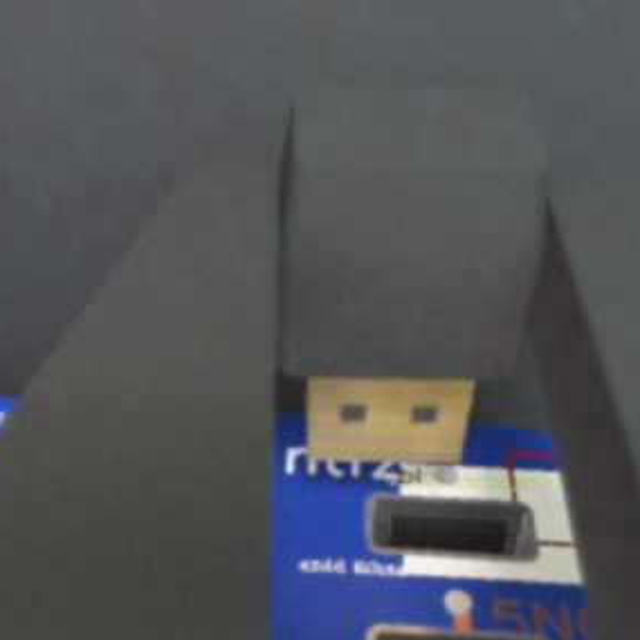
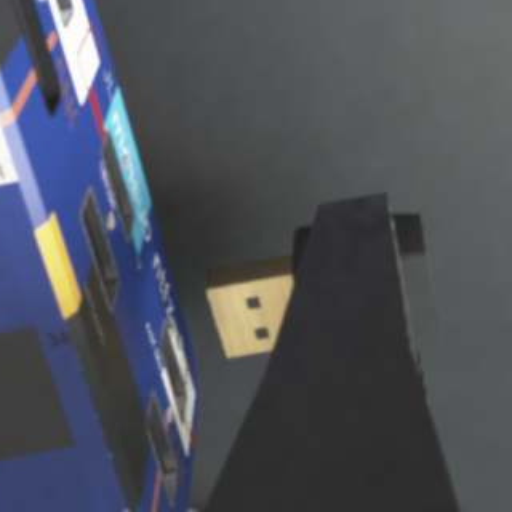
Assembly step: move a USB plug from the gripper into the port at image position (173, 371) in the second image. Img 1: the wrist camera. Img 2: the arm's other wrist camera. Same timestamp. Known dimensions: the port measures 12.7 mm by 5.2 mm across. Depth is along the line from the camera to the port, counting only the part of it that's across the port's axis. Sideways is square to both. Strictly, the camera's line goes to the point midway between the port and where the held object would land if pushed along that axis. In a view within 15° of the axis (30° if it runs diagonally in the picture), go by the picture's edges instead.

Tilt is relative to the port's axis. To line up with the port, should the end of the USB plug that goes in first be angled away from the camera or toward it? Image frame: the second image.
toward

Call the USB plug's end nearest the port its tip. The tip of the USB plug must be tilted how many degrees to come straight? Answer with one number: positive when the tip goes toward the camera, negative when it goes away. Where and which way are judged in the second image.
+2°

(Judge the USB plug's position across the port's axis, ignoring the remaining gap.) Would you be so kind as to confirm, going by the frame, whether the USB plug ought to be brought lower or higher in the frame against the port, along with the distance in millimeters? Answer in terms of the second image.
Lower, 6.2 mm
